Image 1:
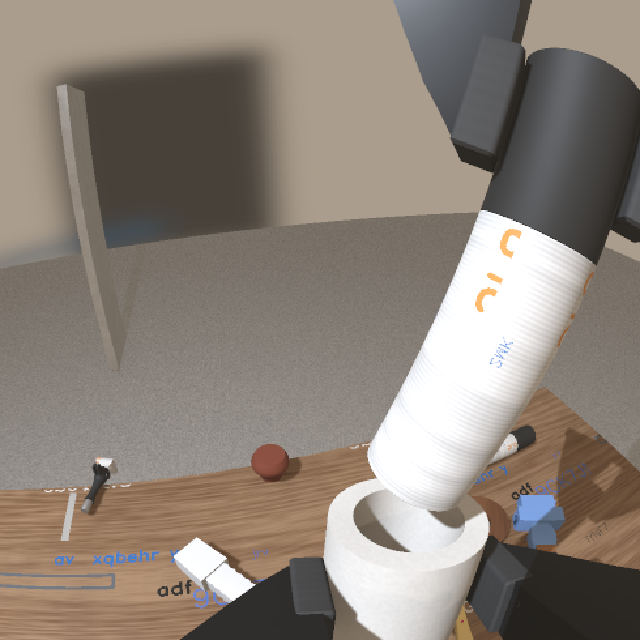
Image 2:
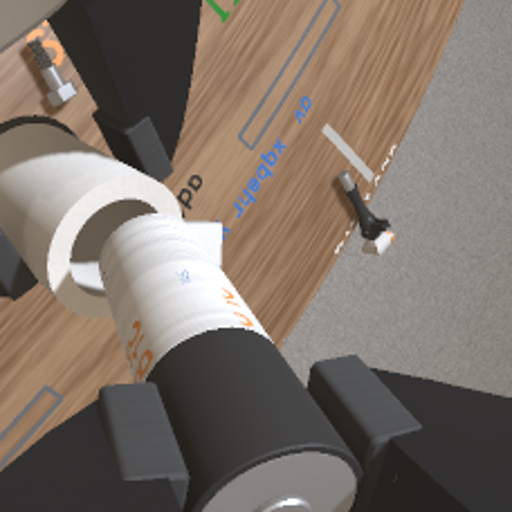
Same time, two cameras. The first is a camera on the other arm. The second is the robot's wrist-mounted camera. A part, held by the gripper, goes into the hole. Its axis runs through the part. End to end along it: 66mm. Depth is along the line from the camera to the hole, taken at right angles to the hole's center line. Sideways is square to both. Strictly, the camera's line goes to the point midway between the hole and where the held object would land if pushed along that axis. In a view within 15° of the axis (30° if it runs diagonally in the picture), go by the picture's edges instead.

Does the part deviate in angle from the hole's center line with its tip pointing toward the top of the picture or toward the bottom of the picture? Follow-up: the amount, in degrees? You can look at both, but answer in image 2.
Up, 13°
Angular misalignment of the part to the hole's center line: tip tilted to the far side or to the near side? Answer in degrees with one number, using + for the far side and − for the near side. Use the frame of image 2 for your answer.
18
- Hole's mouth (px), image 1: (409, 516)
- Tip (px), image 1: (416, 472)
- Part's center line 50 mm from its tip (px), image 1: (560, 175)
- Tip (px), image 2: (150, 260)
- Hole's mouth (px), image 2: (118, 249)
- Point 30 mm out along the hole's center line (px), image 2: (217, 318)
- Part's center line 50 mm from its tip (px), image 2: (235, 431)
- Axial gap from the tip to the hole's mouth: 10.5 mm
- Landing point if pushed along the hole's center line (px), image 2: (119, 239)
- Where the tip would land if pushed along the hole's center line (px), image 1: (406, 523)
